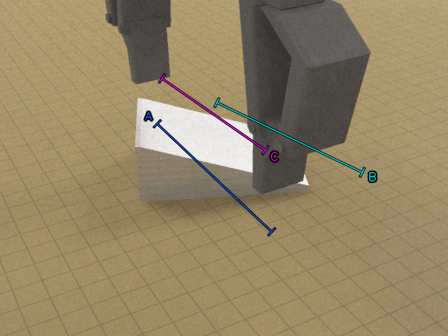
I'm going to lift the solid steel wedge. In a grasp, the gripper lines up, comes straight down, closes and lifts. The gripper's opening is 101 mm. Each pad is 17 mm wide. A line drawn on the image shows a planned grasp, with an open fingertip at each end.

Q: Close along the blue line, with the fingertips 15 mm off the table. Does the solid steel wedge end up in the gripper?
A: No
